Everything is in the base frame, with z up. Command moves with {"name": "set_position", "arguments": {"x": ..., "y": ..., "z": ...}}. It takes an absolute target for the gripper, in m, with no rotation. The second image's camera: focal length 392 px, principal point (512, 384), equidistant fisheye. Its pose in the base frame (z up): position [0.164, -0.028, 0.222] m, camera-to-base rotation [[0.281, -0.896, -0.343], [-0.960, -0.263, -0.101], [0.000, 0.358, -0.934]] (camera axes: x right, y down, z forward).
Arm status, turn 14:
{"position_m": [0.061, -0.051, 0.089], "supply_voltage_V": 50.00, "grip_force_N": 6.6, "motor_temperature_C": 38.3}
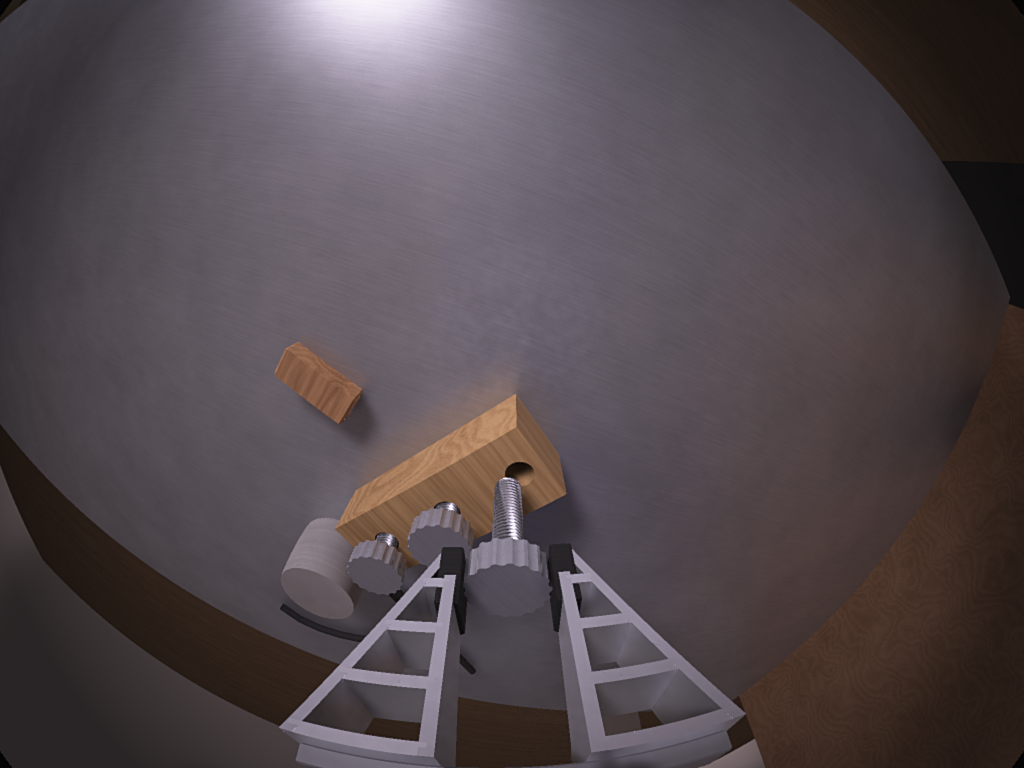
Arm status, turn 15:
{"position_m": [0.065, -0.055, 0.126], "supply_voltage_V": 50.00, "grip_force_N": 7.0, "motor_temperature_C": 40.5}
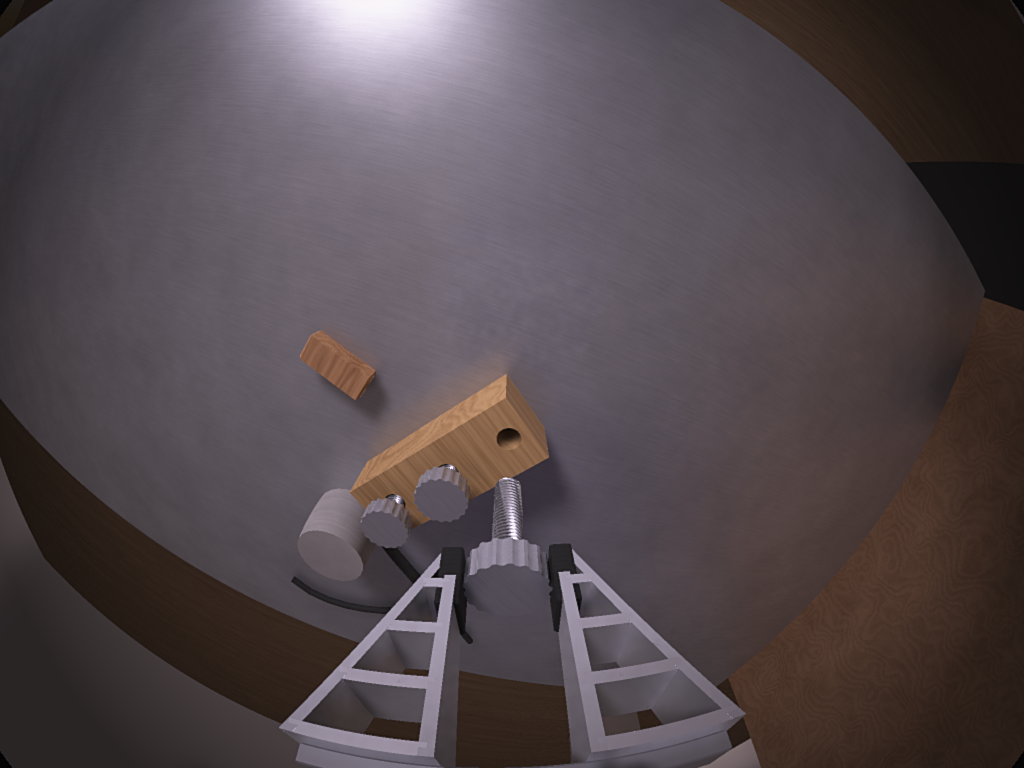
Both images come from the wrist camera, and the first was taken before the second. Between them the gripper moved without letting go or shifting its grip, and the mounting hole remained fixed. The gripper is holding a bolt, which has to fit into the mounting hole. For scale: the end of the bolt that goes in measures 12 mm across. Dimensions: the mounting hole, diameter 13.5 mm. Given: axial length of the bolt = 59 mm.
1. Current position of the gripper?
[0.065, -0.055, 0.126]
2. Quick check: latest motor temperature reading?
40.5 C
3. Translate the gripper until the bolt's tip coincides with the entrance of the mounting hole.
{"name": "set_position", "arguments": {"x": 0.065, "y": -0.055, "z": 0.082}}
